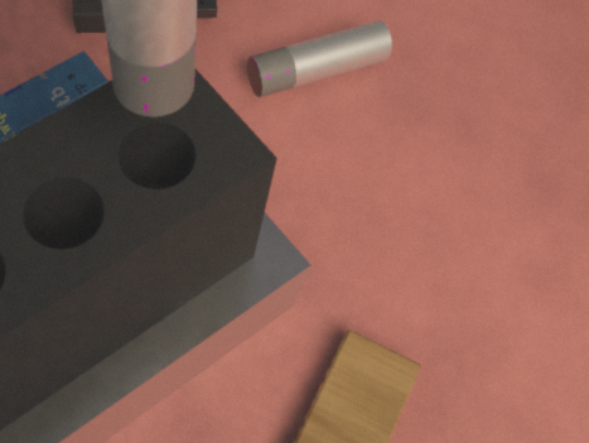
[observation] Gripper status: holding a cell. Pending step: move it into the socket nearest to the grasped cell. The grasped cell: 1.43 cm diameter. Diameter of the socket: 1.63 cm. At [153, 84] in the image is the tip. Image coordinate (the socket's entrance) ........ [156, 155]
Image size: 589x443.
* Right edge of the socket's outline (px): [195, 153]
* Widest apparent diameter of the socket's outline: 78 px
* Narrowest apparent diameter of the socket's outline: 66 px
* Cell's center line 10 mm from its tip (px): [151, 43]
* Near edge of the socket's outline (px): [158, 189]
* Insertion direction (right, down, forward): [-0.01, 0.36, 0.93]
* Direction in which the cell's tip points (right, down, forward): [-0.01, 0.36, 0.93]
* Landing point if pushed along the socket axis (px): [157, 158]
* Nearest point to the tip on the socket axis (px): [152, 80]

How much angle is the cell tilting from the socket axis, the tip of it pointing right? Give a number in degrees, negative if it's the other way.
0

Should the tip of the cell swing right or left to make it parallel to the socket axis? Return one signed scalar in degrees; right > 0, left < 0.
0

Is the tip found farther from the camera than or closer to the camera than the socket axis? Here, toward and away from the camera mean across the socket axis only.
Closer

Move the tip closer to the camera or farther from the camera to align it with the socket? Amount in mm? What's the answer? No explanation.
1 mm farther
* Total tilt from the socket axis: 0°
